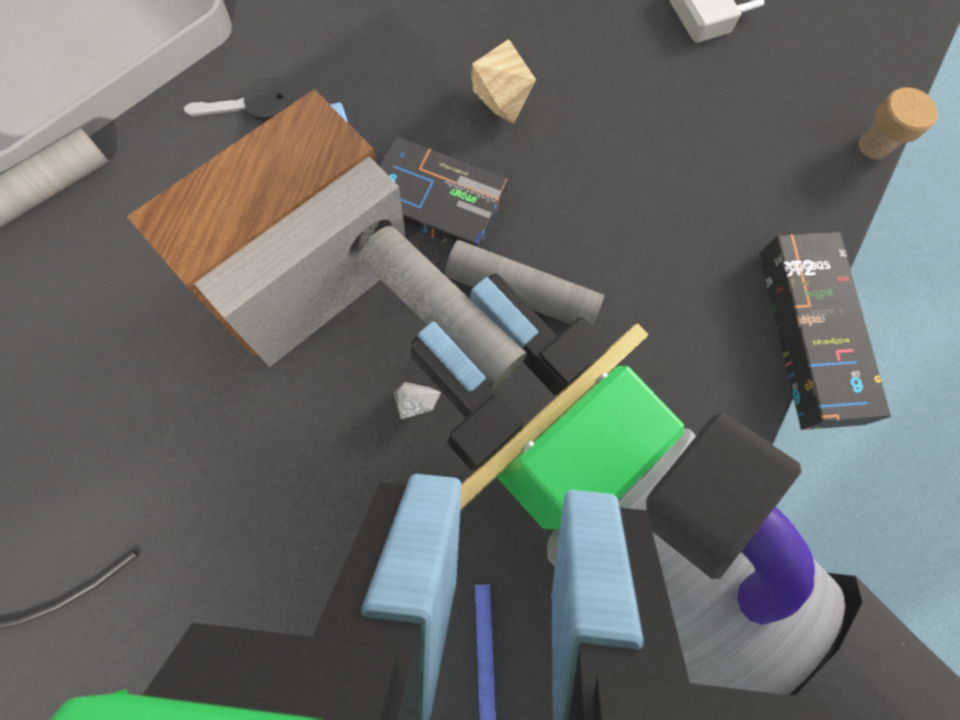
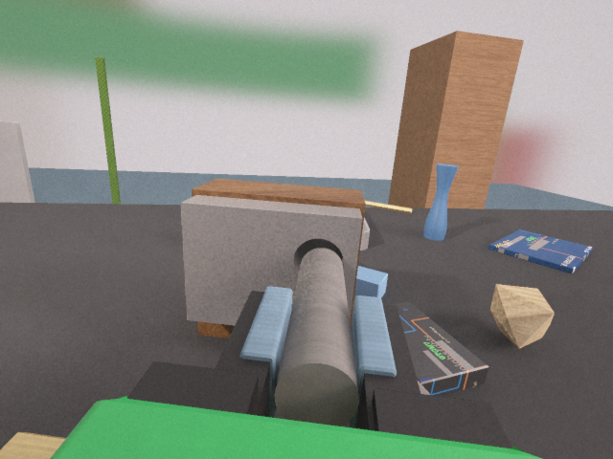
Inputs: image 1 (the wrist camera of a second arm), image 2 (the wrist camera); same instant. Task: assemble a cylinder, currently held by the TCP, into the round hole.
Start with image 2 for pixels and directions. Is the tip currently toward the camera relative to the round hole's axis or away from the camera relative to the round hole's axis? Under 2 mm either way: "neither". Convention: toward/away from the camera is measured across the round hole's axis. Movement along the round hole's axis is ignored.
neither
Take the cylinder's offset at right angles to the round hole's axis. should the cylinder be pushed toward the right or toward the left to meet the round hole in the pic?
toward the left
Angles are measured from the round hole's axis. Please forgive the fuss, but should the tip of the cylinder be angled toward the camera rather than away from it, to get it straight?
Yes
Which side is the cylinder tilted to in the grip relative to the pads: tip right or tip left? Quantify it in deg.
left, 2°
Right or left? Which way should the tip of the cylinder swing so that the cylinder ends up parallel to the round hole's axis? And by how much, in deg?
right, 2°
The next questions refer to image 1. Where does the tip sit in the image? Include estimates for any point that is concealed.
(378, 244)
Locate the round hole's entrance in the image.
(370, 241)
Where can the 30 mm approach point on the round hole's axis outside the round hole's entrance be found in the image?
(422, 295)
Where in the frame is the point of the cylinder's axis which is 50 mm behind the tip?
(470, 333)
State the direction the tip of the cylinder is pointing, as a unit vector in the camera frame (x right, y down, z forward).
[-0.70, -0.68, 0.20]
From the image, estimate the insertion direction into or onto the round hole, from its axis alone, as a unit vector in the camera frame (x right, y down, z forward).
[-0.68, -0.71, 0.19]
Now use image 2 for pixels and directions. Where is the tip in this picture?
(321, 267)
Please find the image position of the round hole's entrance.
(318, 262)
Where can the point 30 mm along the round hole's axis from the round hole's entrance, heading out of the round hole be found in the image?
(313, 297)
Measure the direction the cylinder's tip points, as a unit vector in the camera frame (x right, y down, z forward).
[0.06, -0.28, 0.96]
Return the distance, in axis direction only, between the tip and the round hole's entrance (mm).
2.6 mm
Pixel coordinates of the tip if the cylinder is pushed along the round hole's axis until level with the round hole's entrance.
(321, 265)
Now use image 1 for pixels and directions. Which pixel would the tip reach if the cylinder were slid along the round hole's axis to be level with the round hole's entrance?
(374, 240)
